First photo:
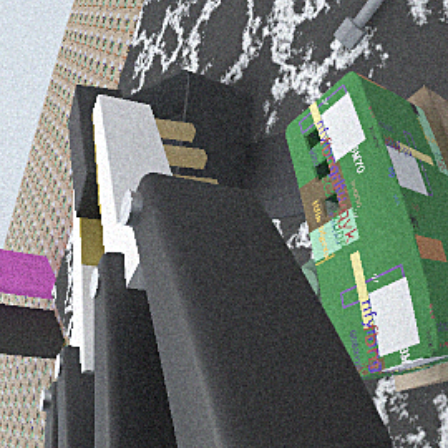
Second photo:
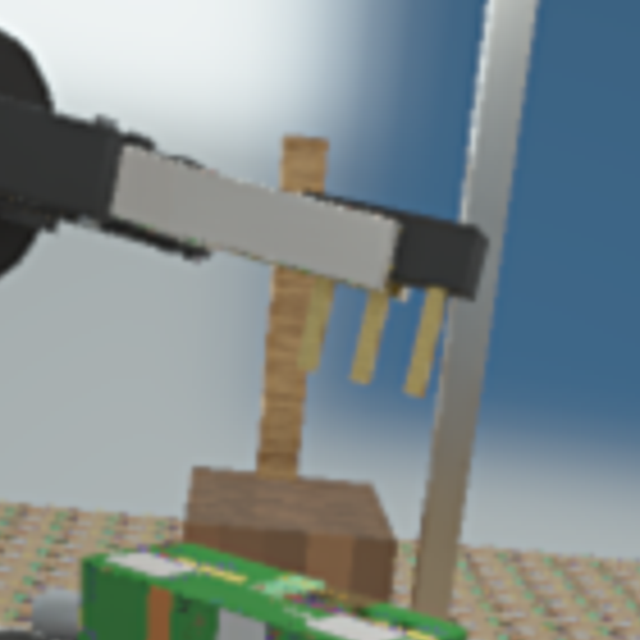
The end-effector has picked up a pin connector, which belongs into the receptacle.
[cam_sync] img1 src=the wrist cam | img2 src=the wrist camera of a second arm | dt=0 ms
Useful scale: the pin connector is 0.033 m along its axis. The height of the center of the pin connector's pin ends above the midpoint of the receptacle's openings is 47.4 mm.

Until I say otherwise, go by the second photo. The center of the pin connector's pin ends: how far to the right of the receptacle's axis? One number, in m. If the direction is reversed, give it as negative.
-0.0055

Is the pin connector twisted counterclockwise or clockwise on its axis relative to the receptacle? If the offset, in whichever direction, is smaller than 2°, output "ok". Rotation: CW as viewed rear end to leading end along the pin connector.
counterclockwise

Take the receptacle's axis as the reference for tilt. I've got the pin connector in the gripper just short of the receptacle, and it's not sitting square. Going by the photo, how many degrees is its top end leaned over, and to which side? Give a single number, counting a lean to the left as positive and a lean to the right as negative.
-7°

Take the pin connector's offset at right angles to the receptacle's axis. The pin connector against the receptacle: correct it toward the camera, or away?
toward the camera

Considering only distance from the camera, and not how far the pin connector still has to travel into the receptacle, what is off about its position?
It is too far from the camera

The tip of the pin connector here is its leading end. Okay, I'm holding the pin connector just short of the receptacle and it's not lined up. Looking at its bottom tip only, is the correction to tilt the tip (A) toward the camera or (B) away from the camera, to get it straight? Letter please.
B

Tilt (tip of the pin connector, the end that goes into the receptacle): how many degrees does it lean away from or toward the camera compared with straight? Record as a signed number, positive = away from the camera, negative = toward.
-9°

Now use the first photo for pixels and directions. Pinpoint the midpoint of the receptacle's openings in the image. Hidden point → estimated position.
(321, 169)

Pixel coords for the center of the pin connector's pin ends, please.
(203, 159)

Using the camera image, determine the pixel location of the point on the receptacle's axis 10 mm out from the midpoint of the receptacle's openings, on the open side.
(300, 162)

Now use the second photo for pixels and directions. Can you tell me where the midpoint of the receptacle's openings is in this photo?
(360, 611)

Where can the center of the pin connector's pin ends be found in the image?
(360, 382)

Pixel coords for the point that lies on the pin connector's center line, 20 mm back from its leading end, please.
(382, 283)

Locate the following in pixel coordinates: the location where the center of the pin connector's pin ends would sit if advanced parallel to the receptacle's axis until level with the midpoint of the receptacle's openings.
(336, 602)

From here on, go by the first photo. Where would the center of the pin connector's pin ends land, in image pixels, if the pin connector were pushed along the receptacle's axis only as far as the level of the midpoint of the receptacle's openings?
(324, 191)
